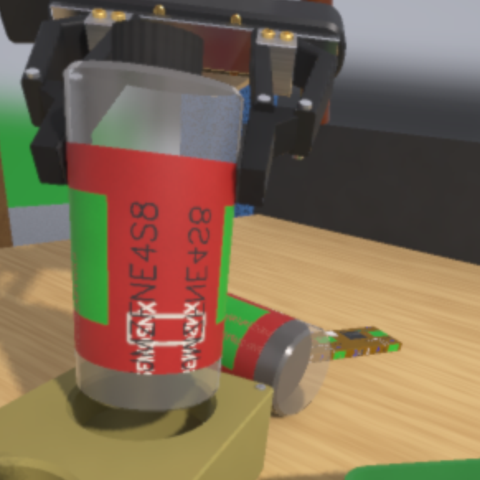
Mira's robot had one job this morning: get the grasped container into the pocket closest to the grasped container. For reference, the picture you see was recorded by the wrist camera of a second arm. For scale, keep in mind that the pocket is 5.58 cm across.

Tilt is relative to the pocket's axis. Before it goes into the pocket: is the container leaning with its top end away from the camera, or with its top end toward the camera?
away

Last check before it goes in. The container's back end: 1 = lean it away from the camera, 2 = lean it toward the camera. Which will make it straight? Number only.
2

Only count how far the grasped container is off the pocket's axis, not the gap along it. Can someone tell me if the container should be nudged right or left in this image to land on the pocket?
It should be nudged left.

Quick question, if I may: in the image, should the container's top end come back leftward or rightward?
It should come back 2° leftward.

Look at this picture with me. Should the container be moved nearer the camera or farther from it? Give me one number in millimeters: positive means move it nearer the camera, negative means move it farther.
-4.3 mm
